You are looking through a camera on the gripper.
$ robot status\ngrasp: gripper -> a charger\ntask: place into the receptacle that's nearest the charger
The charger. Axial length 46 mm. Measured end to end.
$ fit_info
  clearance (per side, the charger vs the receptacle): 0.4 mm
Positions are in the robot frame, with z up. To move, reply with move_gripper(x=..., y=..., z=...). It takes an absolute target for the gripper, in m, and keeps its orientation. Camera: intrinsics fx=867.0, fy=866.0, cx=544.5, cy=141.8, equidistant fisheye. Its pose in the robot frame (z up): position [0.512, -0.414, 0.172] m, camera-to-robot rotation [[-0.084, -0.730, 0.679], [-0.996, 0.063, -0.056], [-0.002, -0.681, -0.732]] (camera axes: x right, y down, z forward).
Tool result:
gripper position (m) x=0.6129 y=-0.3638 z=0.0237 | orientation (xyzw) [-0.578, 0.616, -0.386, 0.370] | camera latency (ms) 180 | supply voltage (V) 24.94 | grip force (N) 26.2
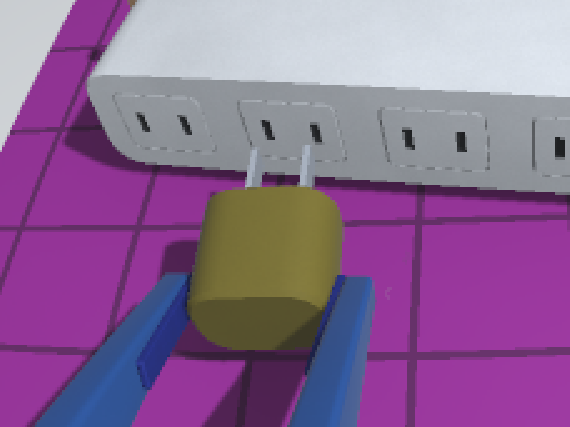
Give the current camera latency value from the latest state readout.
180 ms
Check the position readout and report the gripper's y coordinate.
-0.3638
